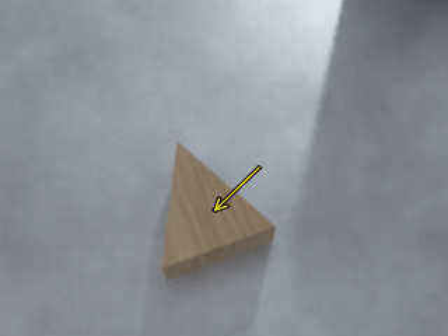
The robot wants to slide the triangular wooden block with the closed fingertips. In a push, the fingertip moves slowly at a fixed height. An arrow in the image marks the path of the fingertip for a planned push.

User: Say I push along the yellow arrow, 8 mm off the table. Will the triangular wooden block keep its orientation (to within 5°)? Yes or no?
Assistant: Yes
